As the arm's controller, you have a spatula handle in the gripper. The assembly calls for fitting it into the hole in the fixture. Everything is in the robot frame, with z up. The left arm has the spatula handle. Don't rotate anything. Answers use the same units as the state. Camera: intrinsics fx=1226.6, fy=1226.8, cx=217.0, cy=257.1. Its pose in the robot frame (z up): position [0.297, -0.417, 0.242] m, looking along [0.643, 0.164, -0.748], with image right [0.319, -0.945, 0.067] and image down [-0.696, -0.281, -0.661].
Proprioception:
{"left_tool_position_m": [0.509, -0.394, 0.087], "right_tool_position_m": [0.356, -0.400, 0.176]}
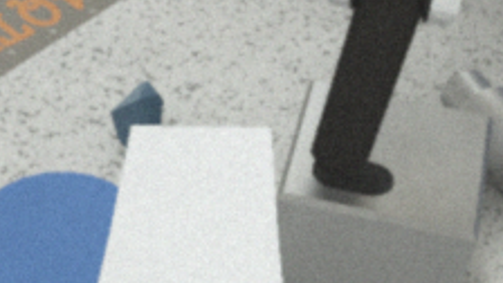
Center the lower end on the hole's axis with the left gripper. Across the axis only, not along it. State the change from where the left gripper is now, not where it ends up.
[0.000, -0.005, 0.000]
